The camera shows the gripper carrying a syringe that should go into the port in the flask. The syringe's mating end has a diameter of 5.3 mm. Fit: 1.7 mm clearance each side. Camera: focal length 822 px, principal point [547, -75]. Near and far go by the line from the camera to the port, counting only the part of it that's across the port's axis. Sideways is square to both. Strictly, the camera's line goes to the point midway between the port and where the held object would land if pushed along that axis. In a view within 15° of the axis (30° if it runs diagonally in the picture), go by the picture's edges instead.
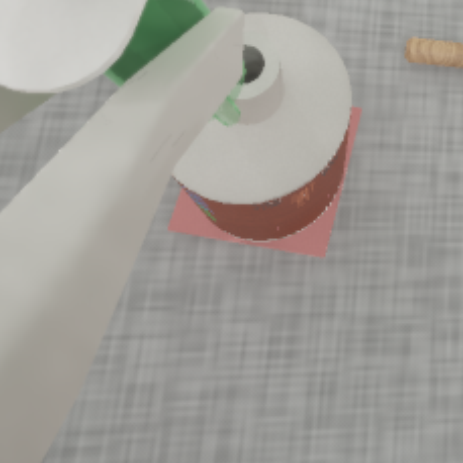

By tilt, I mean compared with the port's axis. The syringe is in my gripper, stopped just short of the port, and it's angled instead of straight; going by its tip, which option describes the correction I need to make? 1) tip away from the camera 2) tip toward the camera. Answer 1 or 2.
1
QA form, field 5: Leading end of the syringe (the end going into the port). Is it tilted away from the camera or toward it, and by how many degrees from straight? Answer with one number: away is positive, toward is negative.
-5°
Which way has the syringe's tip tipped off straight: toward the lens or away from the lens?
Toward the lens, by 5°.
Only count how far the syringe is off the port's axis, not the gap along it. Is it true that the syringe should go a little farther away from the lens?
Yes
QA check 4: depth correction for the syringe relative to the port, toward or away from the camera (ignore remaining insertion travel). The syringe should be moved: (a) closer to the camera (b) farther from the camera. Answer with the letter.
b
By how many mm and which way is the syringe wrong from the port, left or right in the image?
5 mm left
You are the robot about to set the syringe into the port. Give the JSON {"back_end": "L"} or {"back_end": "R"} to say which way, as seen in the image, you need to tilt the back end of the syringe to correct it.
{"back_end": "R"}
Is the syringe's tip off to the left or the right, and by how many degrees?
The right, 8°
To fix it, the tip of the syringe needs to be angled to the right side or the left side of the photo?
It needs to be angled to the left side.
